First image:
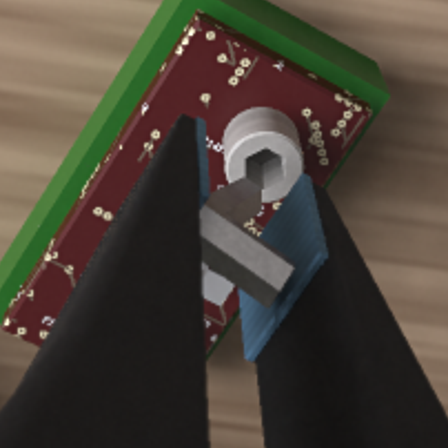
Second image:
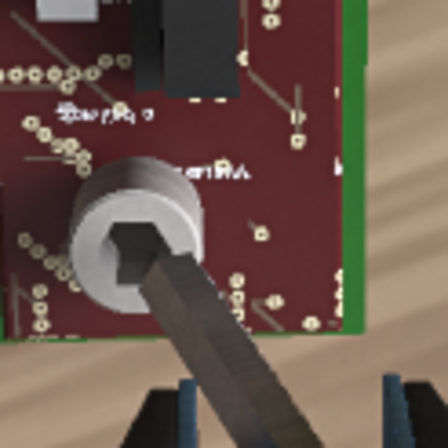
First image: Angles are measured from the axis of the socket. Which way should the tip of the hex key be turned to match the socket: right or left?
Left

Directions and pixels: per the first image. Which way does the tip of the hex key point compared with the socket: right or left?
Right

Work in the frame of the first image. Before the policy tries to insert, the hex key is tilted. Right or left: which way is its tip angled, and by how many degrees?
Right, 9 degrees

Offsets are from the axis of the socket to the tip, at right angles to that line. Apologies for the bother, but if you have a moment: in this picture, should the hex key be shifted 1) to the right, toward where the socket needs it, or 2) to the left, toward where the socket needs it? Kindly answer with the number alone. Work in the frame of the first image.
1

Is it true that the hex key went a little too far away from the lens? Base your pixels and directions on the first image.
No

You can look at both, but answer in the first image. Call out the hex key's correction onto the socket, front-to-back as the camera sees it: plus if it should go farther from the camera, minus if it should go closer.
+0.8 mm

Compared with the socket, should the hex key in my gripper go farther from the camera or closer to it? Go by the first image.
It should go farther from the camera.

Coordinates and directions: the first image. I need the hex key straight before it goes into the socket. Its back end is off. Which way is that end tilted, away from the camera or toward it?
Toward the camera.

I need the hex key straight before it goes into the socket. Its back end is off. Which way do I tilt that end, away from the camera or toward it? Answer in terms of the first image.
Away from the camera.

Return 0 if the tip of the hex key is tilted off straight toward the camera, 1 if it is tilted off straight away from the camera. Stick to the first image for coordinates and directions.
1
